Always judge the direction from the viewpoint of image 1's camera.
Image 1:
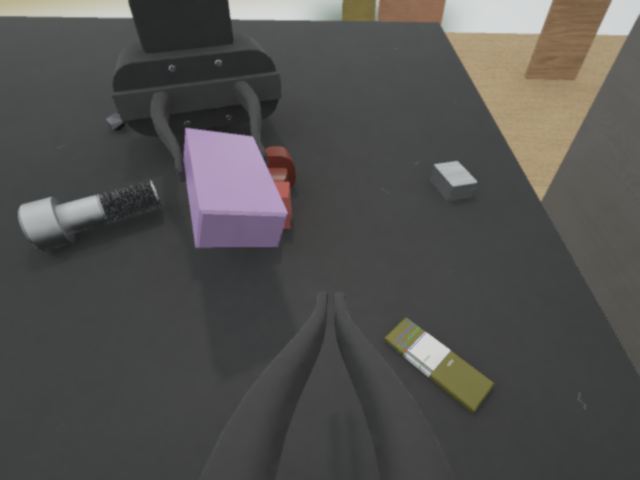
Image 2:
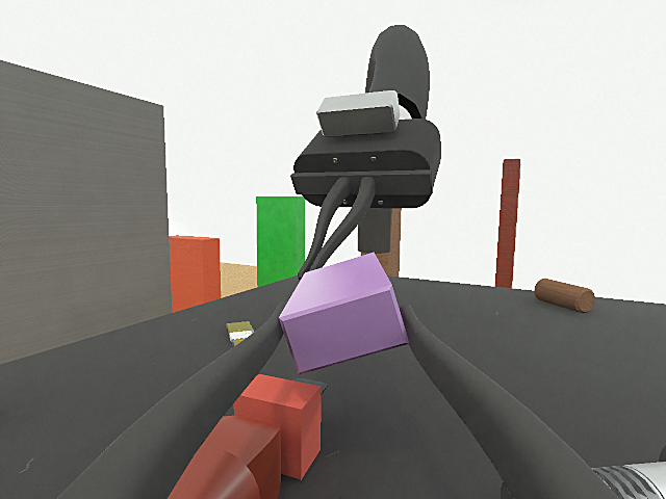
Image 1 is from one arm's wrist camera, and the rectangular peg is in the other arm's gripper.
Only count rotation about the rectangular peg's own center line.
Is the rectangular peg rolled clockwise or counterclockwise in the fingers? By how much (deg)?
clockwise, 18°
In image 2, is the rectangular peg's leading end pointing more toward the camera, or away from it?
away
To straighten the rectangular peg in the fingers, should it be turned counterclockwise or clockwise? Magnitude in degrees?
counterclockwise, 18°
